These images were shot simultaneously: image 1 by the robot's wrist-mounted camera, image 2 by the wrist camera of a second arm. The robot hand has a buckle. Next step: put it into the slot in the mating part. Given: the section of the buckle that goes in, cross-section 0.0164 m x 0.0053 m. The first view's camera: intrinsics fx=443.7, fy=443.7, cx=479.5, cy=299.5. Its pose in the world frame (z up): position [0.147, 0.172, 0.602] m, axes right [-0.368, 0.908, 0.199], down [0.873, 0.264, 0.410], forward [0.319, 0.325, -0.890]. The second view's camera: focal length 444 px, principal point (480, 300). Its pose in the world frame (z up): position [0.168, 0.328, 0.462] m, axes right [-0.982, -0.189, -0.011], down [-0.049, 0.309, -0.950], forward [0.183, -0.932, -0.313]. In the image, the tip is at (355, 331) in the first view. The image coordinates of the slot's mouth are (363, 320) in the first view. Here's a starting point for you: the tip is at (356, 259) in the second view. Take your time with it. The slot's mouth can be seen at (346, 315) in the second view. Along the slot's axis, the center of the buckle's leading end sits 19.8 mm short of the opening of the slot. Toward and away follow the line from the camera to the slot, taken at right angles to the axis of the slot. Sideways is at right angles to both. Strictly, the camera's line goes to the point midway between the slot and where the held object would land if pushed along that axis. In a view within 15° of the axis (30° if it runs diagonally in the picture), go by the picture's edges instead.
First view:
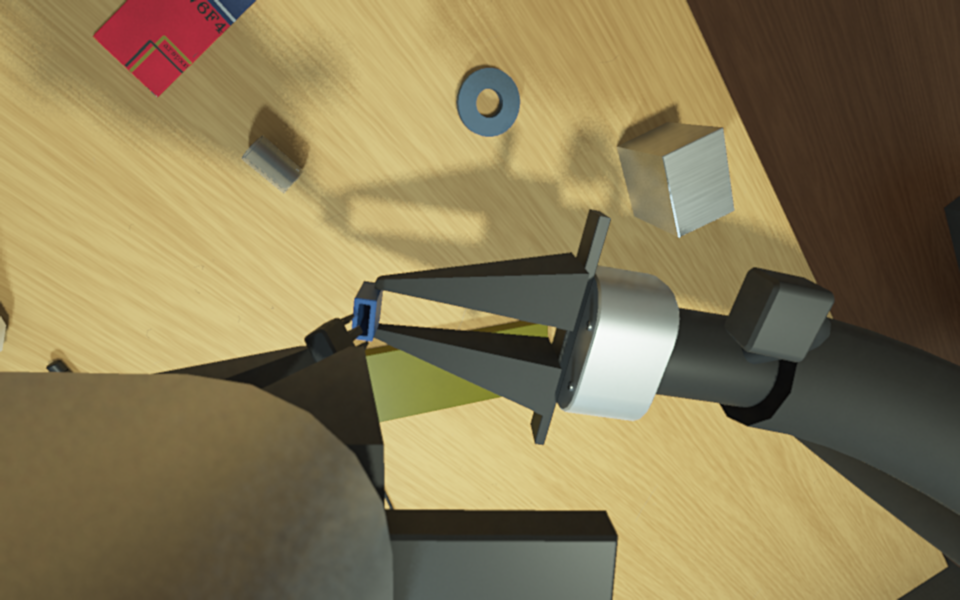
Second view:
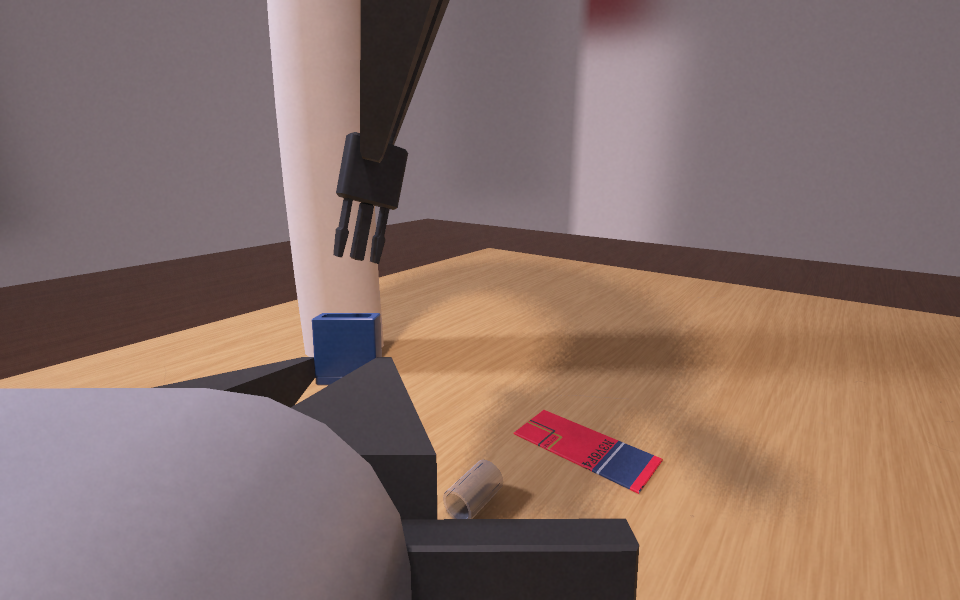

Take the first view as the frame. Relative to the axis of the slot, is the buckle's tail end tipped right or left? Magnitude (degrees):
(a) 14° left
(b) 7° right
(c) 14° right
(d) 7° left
d
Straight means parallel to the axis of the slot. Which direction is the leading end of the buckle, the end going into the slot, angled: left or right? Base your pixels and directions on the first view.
right
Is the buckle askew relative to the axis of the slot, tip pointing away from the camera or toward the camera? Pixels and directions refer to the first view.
away
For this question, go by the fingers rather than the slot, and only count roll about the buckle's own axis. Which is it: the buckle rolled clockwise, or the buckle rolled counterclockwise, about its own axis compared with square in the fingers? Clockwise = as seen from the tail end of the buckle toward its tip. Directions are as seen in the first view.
counterclockwise
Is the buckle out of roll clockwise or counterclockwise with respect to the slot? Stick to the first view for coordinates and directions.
counterclockwise
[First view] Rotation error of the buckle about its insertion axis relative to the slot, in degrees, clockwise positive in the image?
-35
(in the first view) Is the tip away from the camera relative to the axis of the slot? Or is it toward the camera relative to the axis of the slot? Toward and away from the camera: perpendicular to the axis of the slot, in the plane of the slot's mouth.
toward
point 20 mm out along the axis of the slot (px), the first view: (354, 340)
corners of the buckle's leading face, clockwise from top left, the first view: (342, 318), (353, 313), (369, 343), (358, 348)
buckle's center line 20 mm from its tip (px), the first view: (342, 343)
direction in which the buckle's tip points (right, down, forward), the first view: [-0.03, -0.17, 0.99]
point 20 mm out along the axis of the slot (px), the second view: (344, 259)
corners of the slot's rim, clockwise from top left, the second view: (320, 317), (325, 314), (372, 314), (368, 317)
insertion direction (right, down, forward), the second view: [0.00, 0.99, 0.17]
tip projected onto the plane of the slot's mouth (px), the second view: (359, 315)
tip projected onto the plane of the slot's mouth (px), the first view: (364, 312)
